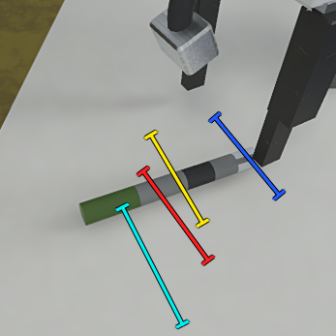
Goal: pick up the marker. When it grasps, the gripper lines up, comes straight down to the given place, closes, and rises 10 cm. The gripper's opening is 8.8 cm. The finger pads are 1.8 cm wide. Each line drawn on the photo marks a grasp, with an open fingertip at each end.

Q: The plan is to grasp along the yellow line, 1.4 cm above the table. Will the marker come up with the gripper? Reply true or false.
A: false
